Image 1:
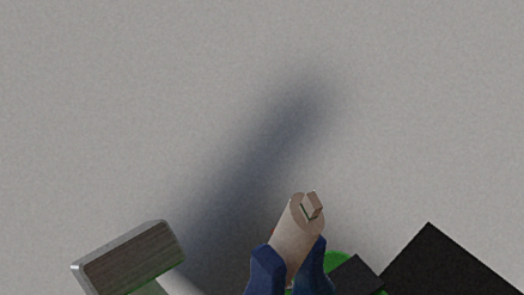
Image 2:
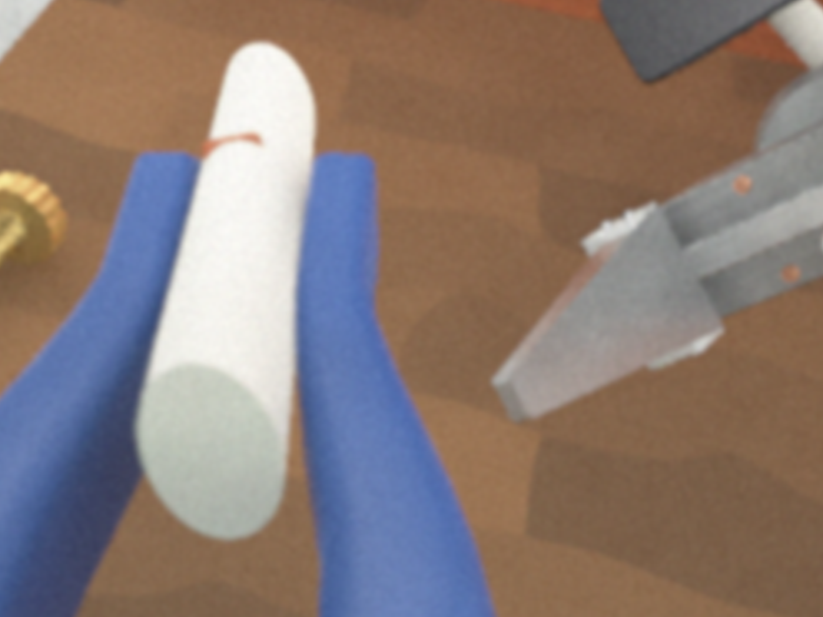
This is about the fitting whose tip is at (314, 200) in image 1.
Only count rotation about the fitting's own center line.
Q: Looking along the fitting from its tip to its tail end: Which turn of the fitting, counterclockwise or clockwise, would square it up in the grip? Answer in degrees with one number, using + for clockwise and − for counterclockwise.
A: -10.9
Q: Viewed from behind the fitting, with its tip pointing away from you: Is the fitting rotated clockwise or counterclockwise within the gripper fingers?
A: Counterclockwise
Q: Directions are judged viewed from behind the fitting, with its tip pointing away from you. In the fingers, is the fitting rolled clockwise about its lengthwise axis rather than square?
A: No
